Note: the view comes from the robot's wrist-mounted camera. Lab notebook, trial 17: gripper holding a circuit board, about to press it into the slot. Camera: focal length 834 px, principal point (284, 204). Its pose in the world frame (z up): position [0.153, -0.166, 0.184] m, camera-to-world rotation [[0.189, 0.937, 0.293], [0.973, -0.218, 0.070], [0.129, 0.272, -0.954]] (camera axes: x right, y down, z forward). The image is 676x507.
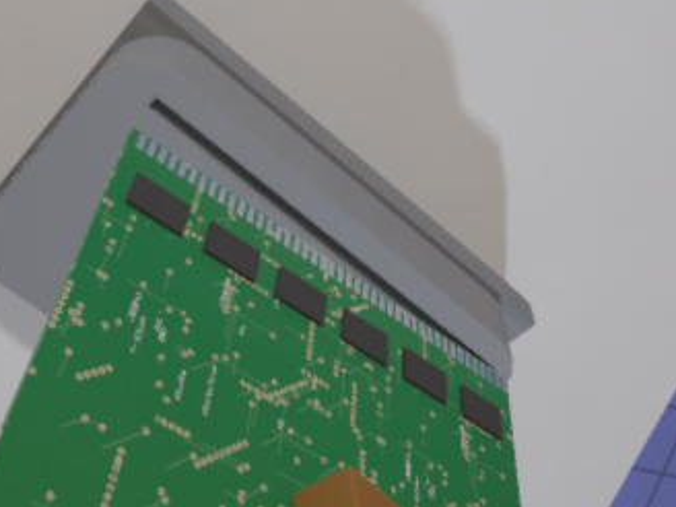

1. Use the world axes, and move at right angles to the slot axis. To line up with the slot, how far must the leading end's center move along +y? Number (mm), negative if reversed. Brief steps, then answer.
Move right ≈ -1.1 mm, along [0.23, 0.95, 0.21]
Move farther from the camera ≈ 4.1 mm, along [0.95, -0.18, -0.25]
y: -1.1 × 0.95 + 4.1 × -0.18 = -1.8 mm
Answer: -1.8
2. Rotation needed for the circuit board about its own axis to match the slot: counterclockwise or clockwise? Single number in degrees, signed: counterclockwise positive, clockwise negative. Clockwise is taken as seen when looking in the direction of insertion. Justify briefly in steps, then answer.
Across its leading end, its midline runs from (142, 136) to (496, 374)
Matched to the slot, that would run from (146, 133) to (492, 376)
So it's rolled about 1° counterclockwise
Answer: -1
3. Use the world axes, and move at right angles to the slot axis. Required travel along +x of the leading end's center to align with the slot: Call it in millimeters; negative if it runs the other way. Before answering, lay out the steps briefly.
Move right ≈ -1.1 mm, along [0.23, 0.95, 0.21]
Move farther from the camera ≈ 4.1 mm, along [0.95, -0.18, -0.25]
x: -1.1 × 0.23 + 4.1 × 0.95 = 3.6 mm
Answer: 3.6
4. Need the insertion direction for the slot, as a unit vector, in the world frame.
[-0.20, 0.26, -0.94]
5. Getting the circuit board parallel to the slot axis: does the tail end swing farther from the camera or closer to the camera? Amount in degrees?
closer, 10°
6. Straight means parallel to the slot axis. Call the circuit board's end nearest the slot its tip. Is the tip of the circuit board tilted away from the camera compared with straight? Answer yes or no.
no
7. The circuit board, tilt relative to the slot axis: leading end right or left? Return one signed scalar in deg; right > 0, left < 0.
1
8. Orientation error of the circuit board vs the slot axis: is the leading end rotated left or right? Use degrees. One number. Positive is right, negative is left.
1
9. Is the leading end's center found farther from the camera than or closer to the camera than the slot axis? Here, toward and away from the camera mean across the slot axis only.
closer
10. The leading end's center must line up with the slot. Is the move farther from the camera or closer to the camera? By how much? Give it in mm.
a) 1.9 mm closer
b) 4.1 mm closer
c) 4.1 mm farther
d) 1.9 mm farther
c
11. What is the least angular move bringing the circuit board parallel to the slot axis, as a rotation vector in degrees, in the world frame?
[-3, -9, -2]
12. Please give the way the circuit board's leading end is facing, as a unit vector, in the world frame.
[-0.36, 0.30, -0.88]
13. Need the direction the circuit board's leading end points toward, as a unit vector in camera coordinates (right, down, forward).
[0.11, -0.64, 0.76]
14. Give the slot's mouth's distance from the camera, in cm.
16.3 cm
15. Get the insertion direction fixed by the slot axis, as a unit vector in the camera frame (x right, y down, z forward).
[0.09, -0.50, 0.86]
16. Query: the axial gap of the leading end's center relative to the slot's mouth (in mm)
12.7 mm
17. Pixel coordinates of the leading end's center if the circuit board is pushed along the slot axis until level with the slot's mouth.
(338, 229)
